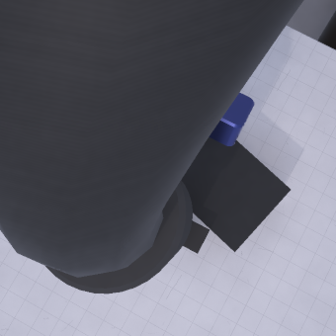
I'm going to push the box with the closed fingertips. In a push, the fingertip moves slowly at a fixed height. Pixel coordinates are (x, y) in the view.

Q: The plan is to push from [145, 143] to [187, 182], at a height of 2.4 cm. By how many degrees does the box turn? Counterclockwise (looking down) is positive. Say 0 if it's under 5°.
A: 20
